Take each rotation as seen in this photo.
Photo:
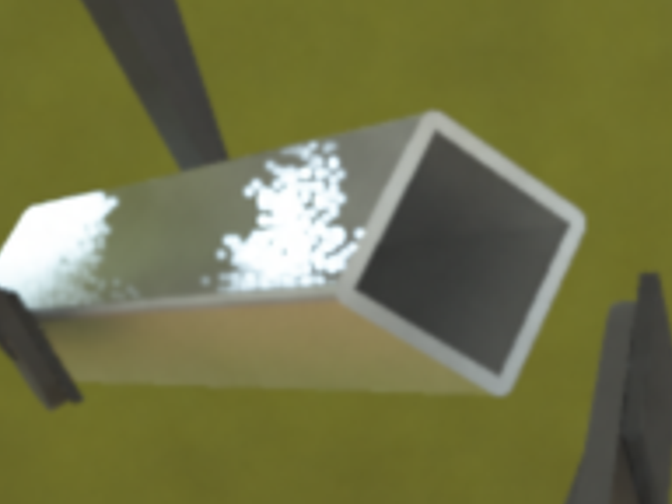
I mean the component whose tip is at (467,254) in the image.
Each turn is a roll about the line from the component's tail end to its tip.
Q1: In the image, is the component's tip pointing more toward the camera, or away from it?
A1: toward
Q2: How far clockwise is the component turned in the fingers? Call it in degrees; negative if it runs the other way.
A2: -30
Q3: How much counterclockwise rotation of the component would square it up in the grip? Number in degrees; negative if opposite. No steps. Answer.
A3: -30
